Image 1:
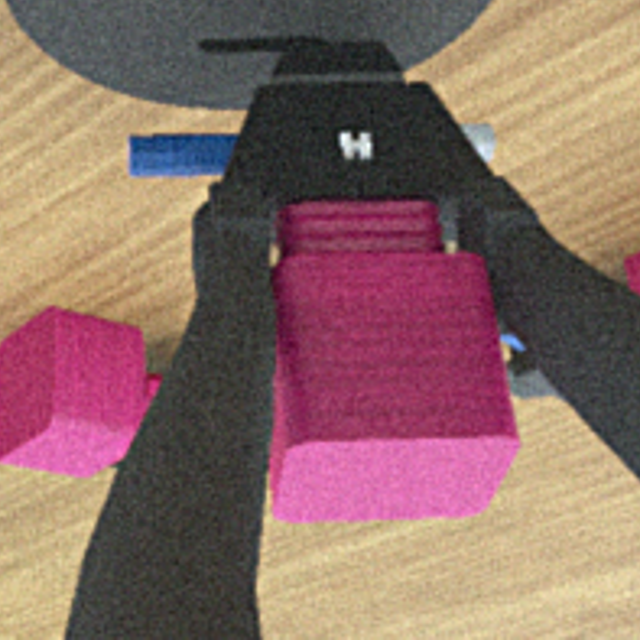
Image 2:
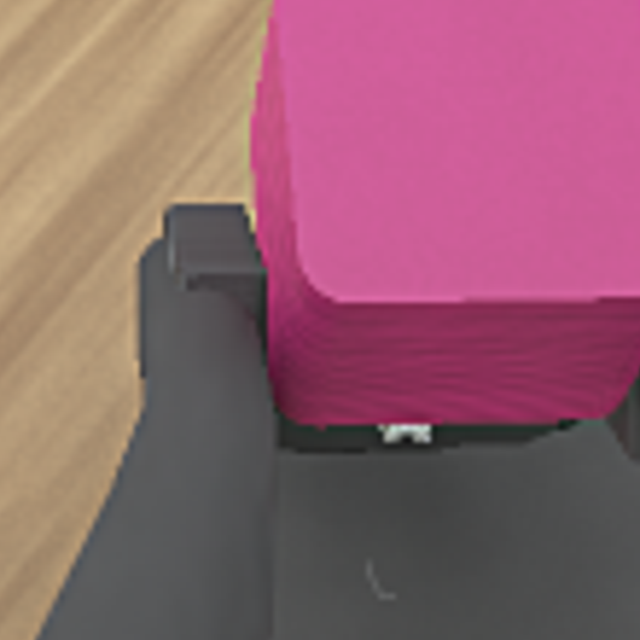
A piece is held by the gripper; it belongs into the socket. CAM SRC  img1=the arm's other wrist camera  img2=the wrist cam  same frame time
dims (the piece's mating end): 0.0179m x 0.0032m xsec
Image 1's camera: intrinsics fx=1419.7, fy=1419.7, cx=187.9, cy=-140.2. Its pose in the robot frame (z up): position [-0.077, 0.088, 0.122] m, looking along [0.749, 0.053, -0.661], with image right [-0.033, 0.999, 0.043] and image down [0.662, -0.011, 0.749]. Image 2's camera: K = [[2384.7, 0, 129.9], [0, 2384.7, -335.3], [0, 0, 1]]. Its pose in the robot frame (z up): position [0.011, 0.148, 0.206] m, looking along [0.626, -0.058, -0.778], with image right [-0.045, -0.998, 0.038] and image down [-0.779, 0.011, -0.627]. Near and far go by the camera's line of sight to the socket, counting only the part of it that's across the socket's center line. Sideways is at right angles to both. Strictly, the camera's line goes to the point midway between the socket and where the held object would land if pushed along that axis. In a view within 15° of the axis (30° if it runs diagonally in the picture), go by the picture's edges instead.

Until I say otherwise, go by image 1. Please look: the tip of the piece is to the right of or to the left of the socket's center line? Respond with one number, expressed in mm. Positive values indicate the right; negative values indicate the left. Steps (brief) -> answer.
Tip at x=333, y=46, socket at x=262, y=45
Gap along the axis ≈ 2.2 mm
Pushed straight in, it lands at x=332, y=32
Its miss has a component of 70.3 px to the right
Scale that way ≈ 7.25 px/mm
Offset = 70.3 / 7.25 = 9.7 mm
Final answer: +9.7

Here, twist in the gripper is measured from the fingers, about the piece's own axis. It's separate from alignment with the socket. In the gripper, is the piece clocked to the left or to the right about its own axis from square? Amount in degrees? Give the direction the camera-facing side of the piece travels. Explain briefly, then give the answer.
Across its tip, its midline runs from x=284, y=46 to x=382, y=45
Square in the fingers, that would run from x=284, y=46 to x=382, y=45
So it's rolled about 0°
Final answer: 0°

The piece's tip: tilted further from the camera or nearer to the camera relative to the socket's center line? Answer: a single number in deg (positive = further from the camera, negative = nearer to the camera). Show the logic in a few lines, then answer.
If it were straight, the piece would be seen about 57° from end-on
It's seen about 55° from end-on
Its tail end leans 57 - 55 = 2° nearer to the camera, so its tip points further from the camera
Final answer: +2
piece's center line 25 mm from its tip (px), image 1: x=355, y=211
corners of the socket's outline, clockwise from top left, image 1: x=198, y=38, x=328, y=36, x=325, y=51, x=197, y=53
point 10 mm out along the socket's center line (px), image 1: x=268, y=107
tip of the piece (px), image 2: x=367, y=437
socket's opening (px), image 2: x=471, y=412
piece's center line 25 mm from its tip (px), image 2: x=409, y=318
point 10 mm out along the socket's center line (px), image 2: x=490, y=364
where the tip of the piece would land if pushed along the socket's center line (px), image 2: x=364, y=447

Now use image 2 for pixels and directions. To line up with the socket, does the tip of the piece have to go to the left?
no

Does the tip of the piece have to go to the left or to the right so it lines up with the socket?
right

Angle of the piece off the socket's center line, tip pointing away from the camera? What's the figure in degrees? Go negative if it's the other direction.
+1
